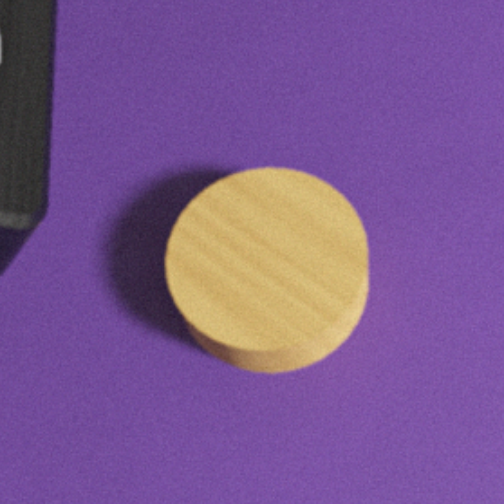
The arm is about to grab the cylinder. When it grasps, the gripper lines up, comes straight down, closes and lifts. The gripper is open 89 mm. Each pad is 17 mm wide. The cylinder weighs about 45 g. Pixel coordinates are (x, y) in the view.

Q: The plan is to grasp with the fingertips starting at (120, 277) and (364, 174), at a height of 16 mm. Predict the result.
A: It's held firmly, and lifts cleanly.
